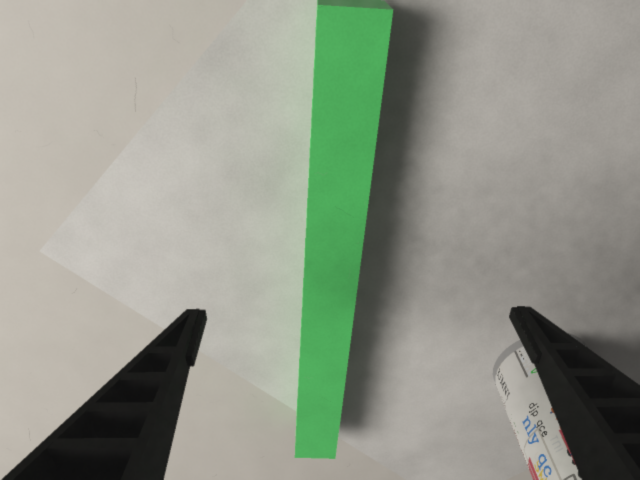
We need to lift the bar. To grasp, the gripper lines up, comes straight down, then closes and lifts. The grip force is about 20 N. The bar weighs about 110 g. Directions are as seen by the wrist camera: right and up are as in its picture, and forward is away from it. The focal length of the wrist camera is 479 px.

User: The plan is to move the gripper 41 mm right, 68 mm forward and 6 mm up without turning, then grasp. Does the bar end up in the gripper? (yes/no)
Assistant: no

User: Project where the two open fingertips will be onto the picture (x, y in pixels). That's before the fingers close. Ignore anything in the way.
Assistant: (329, 279) and (540, 277)

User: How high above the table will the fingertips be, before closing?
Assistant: 7 mm
